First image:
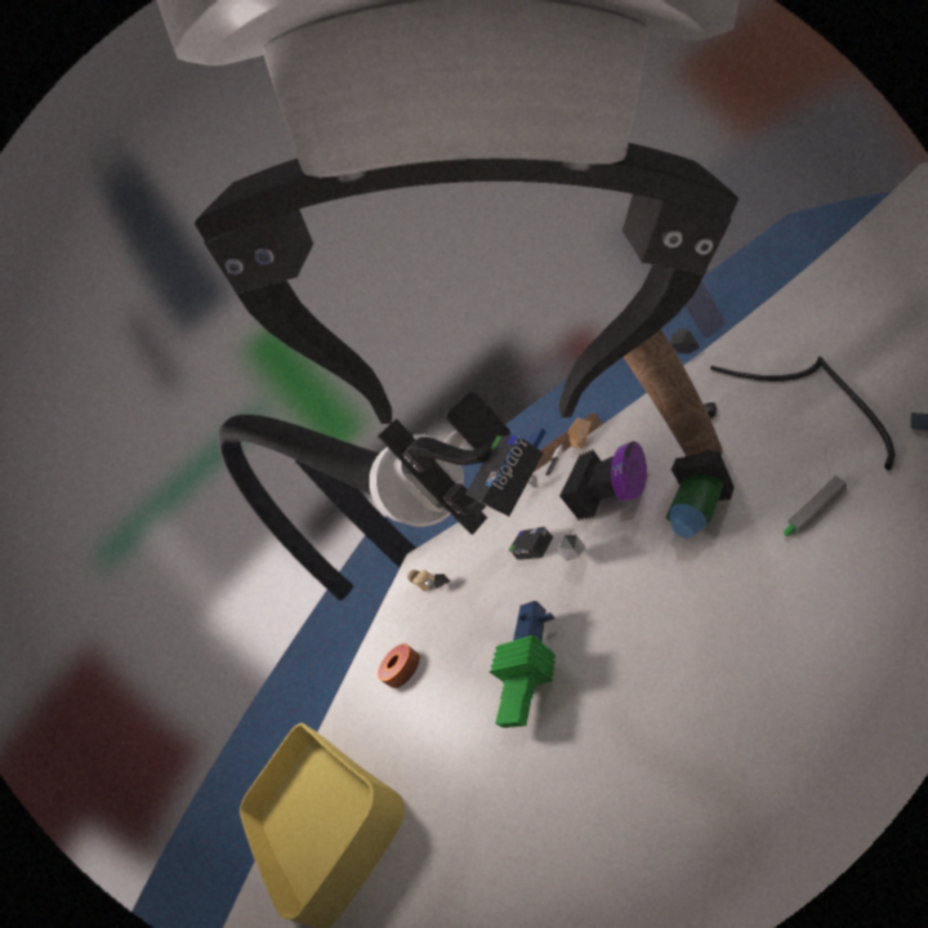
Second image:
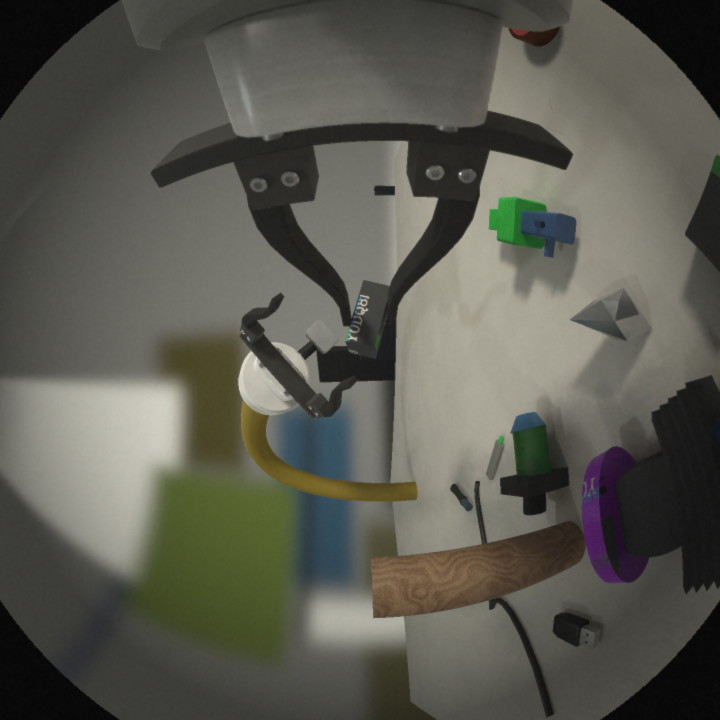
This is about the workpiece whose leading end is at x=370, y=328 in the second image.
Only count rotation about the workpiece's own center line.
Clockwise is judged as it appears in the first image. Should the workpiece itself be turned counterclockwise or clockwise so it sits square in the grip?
clockwise
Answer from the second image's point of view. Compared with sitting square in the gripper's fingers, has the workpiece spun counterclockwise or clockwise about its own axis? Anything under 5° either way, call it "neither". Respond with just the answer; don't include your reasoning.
clockwise
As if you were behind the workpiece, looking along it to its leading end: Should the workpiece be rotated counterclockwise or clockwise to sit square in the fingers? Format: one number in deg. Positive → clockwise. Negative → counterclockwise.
-17.0
